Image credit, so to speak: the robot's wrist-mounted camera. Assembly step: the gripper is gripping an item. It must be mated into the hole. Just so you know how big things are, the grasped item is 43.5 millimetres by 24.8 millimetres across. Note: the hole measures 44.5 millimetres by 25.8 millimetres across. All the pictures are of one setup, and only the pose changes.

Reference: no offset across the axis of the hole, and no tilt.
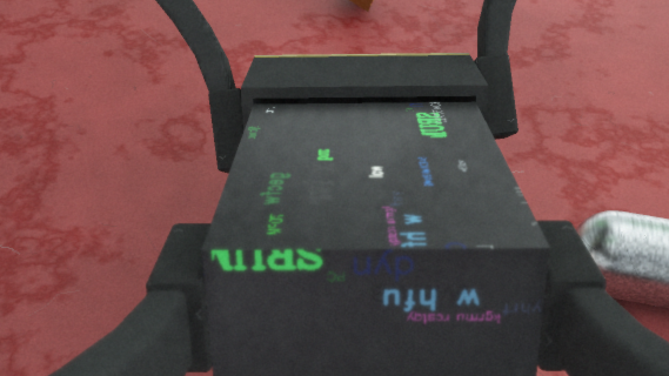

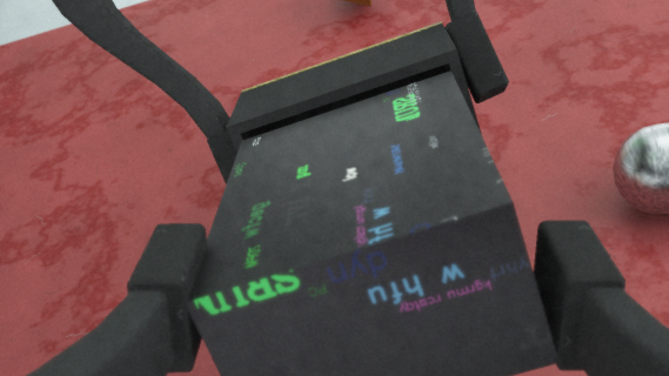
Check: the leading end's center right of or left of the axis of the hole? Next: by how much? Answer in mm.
Right, 0.2 mm
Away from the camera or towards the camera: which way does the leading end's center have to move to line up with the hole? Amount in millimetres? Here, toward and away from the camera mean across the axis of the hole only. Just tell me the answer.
Away, 0.2 mm
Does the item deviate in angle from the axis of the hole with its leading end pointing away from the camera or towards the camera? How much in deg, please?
0°
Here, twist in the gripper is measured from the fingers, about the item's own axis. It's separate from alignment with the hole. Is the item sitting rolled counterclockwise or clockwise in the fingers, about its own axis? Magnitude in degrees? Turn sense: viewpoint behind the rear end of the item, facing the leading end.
Counterclockwise, 19°
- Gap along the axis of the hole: 4.1 mm

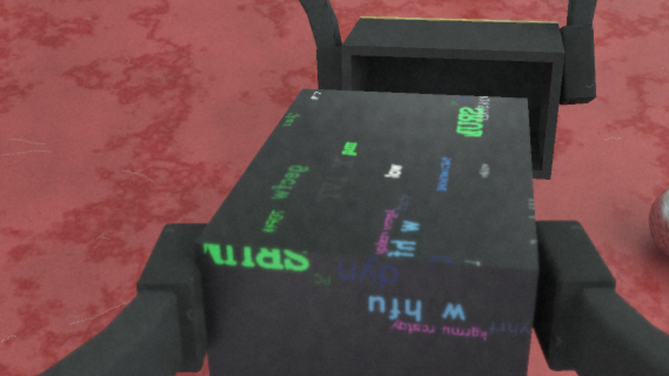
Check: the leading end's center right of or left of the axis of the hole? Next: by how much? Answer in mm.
Left, 5.7 mm
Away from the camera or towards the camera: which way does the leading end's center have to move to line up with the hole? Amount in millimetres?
Away, 0.3 mm
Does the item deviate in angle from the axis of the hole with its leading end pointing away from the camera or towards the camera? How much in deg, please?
0°
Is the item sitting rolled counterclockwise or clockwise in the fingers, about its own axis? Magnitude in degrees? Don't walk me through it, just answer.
0°
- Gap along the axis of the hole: 26.8 mm

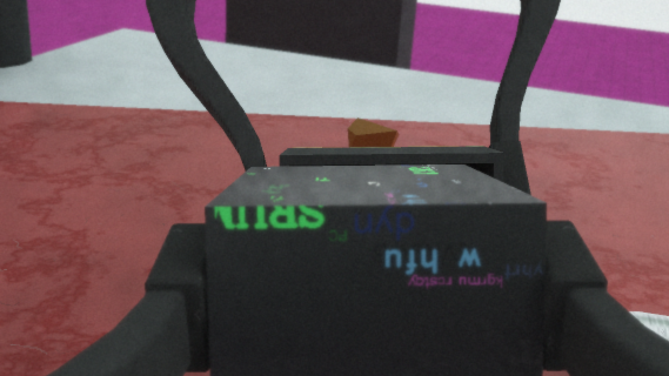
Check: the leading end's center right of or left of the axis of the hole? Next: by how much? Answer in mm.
Left, 7.5 mm
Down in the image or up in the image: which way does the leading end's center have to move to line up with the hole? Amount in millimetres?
Down, 1.0 mm
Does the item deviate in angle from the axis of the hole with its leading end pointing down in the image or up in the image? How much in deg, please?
0°
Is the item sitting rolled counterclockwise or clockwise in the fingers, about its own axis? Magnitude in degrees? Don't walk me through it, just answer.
0°
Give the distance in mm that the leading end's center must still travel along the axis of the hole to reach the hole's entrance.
Can't tell exactly from nearly end-on: probably 3 to 22 mm. A side view would settle it.

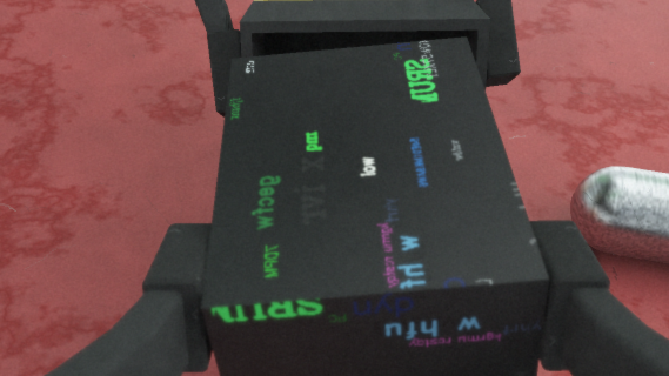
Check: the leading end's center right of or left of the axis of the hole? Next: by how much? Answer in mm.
Left, 2.3 mm
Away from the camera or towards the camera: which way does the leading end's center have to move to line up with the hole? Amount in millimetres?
Away, 0.3 mm
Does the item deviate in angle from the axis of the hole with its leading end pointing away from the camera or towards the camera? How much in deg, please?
Towards, 17°
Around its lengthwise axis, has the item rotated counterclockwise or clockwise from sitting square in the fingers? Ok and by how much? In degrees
Counterclockwise, 4°
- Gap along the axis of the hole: 6.9 mm

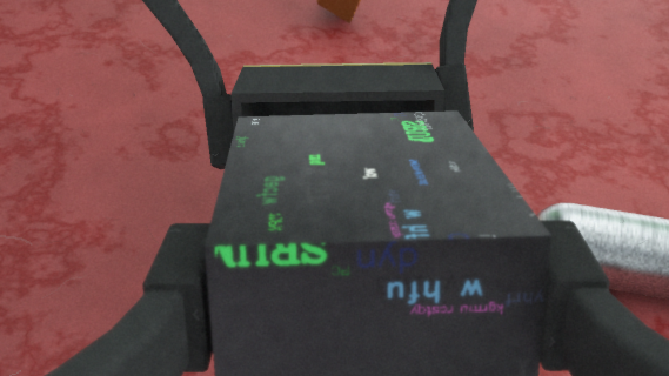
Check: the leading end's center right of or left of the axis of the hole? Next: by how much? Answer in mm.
Right, 2.2 mm
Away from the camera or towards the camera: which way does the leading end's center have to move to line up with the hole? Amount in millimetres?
Away, 5.3 mm
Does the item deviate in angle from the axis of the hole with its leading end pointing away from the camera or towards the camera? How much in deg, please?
Away, 2°
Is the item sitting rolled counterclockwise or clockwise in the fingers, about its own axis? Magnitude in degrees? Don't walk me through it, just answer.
0°
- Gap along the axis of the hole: 26.2 mm

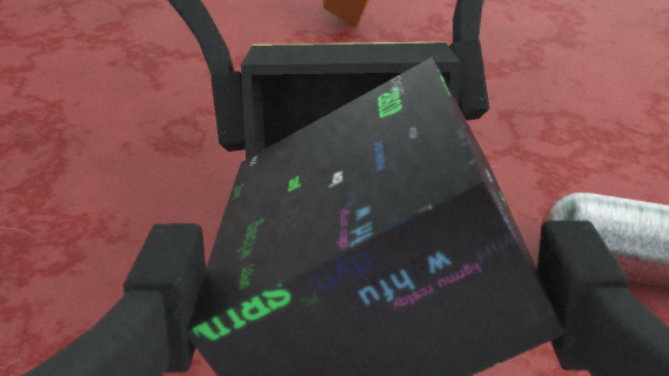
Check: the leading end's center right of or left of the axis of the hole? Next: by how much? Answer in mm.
Right, 2.2 mm
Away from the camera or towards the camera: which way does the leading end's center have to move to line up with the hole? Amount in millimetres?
Towards, 0.8 mm
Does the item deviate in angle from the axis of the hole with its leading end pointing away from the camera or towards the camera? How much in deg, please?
Towards, 3°
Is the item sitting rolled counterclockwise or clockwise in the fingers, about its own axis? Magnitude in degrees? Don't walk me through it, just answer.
Counterclockwise, 29°
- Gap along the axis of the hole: 22.9 mm

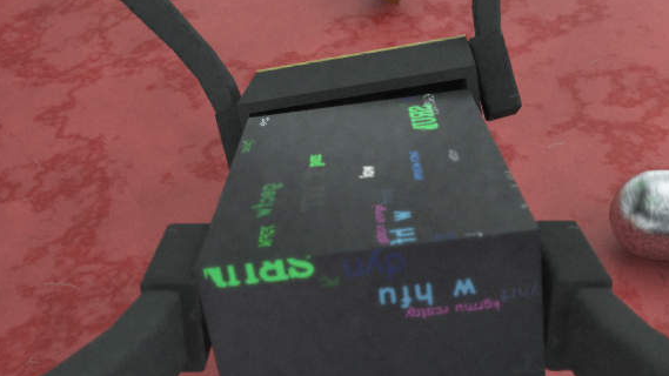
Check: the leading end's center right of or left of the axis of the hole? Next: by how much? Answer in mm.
Left, 0.1 mm
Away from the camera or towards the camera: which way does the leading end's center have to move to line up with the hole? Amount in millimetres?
Away, 0.2 mm
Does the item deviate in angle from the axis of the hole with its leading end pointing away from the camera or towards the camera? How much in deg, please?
Away, 1°
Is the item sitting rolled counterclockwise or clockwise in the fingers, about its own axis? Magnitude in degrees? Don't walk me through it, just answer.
Counterclockwise, 7°
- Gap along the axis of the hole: 4.6 mm
